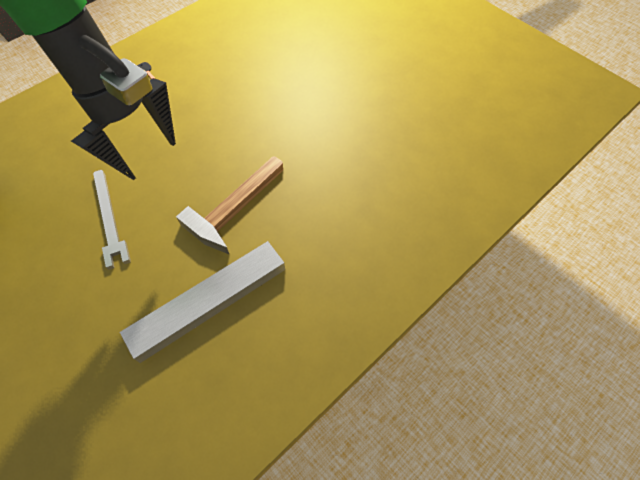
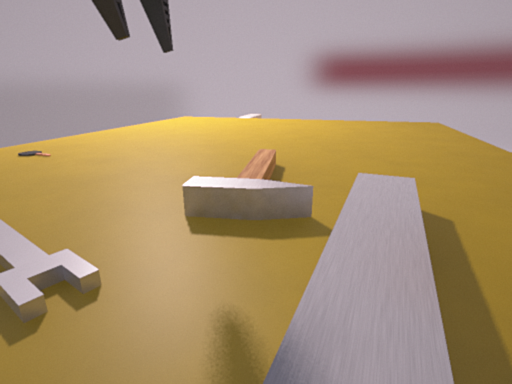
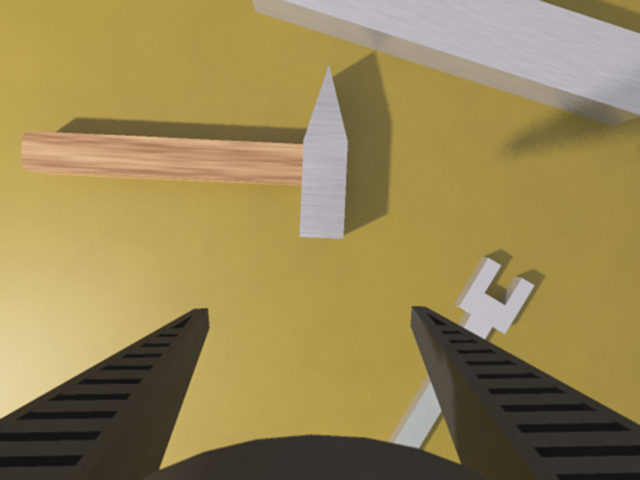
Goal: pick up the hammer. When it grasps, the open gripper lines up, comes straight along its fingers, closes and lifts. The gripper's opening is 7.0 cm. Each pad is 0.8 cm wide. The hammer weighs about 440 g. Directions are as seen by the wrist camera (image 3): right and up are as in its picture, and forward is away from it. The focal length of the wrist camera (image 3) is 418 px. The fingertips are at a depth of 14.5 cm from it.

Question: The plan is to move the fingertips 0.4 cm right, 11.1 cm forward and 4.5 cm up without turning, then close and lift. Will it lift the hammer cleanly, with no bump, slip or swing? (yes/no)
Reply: yes

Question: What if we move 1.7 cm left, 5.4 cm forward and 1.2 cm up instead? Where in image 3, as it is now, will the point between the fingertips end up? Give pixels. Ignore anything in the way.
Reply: (277, 271)

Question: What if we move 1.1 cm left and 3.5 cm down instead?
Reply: (280, 418)

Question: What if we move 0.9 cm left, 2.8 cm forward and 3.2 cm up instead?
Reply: (291, 226)

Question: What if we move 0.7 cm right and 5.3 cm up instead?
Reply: (331, 164)
